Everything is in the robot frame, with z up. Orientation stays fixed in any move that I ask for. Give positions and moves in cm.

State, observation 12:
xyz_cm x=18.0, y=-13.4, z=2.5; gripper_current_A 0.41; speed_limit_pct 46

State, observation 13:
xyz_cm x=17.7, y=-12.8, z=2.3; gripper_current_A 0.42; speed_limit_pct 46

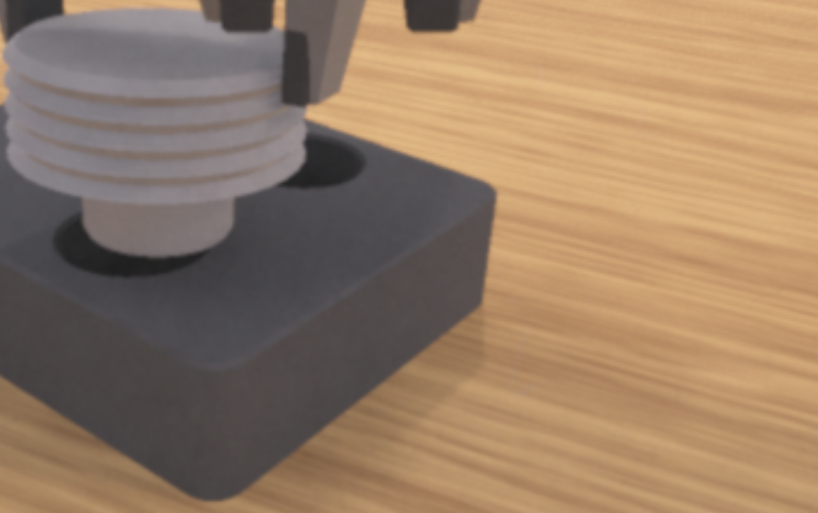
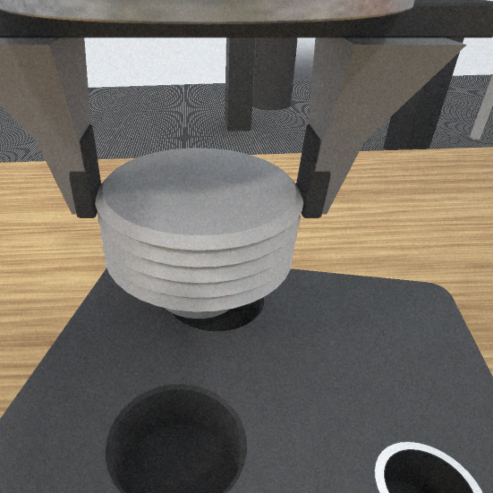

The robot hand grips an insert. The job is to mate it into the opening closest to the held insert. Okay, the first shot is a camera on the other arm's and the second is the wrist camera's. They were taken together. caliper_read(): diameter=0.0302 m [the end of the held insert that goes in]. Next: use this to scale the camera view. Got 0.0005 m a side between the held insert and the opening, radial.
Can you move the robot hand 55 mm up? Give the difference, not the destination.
x=0.0, y=0.0, z=5.5
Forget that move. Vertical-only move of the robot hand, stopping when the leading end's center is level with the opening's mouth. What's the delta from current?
x=0.0, y=0.0, z=-0.4
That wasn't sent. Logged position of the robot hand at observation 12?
x=18.0, y=-13.4, z=2.5
